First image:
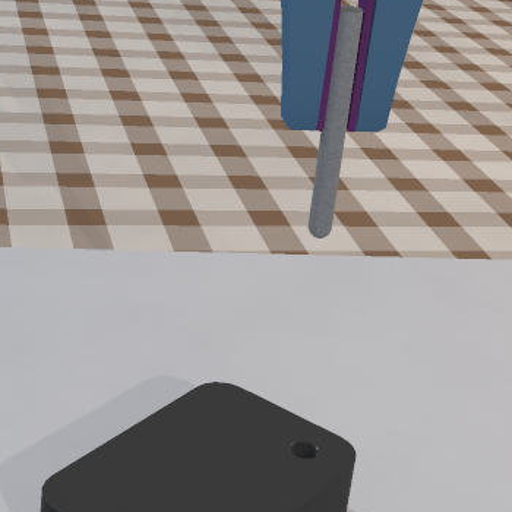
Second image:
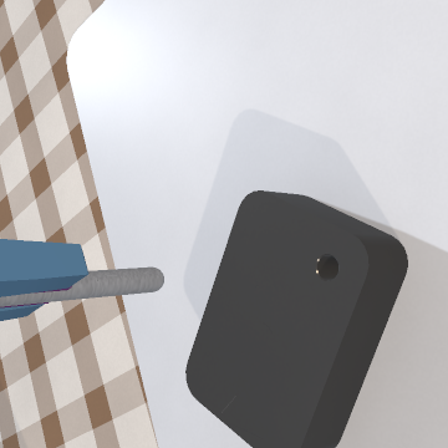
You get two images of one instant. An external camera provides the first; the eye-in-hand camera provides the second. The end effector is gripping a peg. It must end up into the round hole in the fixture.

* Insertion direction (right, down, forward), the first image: [-0.11, 0.93, 0.34]
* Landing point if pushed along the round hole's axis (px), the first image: x=287, y=450
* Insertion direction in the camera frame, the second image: [0.72, 0.06, 0.69]
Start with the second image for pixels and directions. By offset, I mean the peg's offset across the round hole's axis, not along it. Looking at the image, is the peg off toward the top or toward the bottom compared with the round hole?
It's off toward the bottom of the image.
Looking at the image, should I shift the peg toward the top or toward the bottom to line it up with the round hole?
Shift it toward the top of the image.
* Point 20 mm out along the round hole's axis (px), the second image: x=266, y=268
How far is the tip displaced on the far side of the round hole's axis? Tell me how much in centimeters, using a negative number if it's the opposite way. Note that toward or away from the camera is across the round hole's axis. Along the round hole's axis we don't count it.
0.31
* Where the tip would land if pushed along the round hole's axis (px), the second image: x=315, y=274
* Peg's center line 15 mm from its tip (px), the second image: x=88, y=284
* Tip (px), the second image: x=160, y=278
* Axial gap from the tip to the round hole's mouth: 4.41 cm
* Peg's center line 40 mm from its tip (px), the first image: x=349, y=16
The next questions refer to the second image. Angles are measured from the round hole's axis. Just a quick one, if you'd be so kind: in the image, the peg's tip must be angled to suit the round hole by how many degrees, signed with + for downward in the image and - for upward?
+2°
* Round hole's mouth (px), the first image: x=304, y=449
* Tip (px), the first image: x=318, y=236
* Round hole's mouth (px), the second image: x=327, y=267
